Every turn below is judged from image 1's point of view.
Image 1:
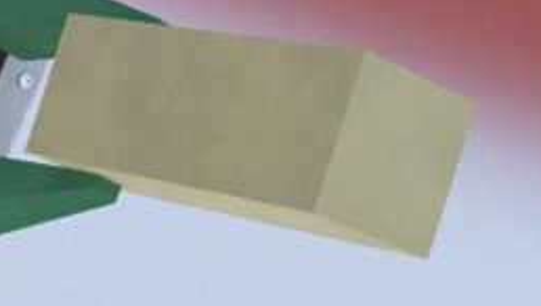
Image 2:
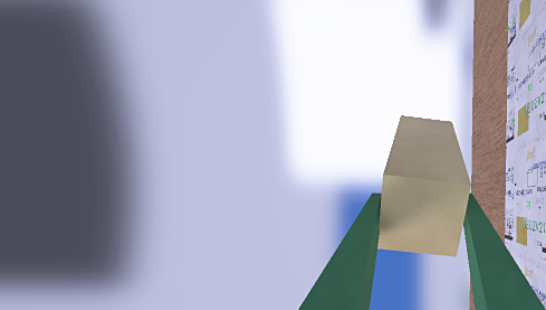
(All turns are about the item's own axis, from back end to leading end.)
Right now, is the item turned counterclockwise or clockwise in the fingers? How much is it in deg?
7 deg counterclockwise
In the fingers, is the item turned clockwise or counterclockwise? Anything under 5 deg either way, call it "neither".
counterclockwise
